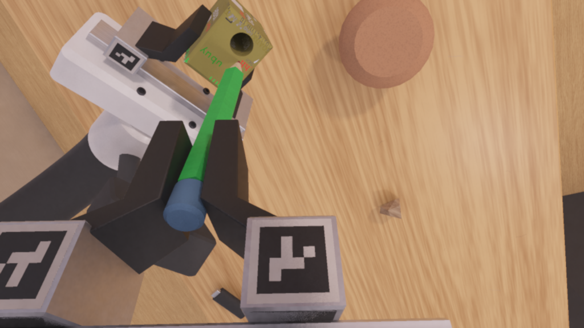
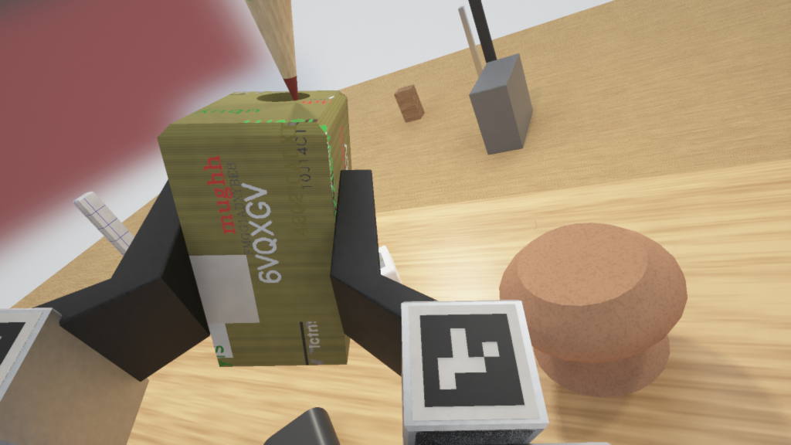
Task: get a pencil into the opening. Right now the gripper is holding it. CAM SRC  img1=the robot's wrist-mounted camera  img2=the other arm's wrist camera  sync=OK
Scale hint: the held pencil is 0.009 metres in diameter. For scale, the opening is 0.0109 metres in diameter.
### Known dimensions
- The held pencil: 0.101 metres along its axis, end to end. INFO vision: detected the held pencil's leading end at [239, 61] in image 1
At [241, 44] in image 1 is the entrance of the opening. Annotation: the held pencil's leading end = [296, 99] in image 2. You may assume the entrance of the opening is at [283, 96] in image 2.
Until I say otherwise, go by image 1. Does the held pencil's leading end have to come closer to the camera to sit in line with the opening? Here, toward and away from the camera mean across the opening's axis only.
yes

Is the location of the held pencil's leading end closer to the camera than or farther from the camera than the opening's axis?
farther

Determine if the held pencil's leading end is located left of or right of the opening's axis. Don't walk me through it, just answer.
left

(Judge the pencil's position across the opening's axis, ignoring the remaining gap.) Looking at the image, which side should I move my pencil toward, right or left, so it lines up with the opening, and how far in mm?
Right, 3 mm

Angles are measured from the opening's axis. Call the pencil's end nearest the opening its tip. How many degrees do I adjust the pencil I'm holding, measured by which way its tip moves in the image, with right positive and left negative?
-11°

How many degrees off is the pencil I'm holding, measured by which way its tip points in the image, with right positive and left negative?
11°
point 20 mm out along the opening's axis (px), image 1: [245, 58]
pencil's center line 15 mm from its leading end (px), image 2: [272, 15]
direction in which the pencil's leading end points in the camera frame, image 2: [0.13, 0.81, 0.57]
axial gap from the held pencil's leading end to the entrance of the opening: 1 mm
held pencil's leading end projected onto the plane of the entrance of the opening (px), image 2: [296, 102]
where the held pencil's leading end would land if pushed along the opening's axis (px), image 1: [238, 61]

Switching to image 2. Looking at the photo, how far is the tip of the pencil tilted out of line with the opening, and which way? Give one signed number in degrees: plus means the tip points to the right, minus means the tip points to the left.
9°

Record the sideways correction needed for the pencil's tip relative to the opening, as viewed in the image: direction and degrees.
Left, 9°
